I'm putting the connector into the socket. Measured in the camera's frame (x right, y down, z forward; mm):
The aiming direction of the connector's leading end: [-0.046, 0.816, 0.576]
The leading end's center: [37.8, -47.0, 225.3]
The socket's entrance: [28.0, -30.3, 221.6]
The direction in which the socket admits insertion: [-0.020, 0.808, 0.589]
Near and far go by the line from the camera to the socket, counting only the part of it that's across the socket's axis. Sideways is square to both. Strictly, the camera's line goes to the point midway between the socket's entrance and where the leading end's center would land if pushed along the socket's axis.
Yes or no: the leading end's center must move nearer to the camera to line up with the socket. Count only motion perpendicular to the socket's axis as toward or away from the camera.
Yes

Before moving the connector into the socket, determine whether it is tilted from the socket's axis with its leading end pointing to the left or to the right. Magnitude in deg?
1° left

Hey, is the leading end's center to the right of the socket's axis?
Yes

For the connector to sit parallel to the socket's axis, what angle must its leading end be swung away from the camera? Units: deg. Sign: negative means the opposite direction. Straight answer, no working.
1
